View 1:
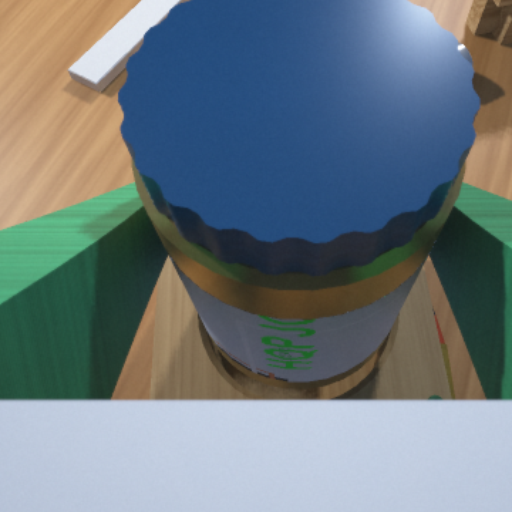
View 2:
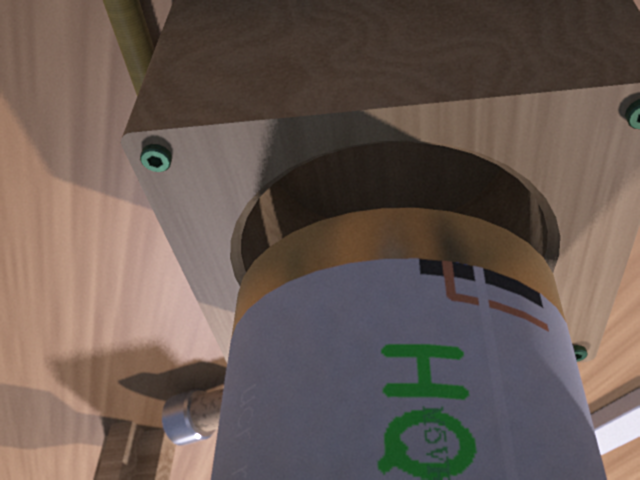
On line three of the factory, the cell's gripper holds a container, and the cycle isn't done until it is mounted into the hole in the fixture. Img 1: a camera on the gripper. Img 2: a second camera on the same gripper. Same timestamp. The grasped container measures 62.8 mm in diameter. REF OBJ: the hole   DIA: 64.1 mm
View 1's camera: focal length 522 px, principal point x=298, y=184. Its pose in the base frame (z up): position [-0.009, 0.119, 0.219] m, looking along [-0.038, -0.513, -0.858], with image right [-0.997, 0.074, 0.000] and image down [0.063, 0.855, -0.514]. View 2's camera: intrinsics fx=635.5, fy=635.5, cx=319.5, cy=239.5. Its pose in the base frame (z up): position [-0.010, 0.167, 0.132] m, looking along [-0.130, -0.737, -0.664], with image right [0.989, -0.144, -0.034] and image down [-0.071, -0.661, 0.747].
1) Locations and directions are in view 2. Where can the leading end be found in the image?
x=393, y=307
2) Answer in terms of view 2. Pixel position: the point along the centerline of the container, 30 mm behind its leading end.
x=400, y=452
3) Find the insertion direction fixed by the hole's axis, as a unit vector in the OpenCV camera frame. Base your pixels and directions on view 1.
[0.00, 0.51, 0.86]
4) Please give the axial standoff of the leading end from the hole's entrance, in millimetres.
9.6 mm
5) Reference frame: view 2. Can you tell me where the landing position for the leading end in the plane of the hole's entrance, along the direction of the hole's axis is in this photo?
x=391, y=270
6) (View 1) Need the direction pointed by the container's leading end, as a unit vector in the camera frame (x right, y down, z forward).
[0.00, 0.53, 0.85]
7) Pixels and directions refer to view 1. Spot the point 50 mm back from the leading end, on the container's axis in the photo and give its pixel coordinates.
x=298, y=214
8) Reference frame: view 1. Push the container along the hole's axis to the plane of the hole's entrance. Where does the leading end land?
x=298, y=298
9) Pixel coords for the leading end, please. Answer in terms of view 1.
x=298, y=288
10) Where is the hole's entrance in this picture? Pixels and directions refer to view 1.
x=298, y=302
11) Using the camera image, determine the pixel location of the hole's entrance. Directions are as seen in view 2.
x=391, y=266
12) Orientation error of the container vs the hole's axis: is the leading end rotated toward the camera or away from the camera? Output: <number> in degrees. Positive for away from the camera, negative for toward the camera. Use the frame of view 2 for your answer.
-1
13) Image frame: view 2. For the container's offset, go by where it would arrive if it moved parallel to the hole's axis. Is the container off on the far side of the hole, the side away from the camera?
Yes
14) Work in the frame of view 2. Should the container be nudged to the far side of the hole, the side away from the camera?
No
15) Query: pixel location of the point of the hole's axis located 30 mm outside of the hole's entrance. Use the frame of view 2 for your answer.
x=398, y=396
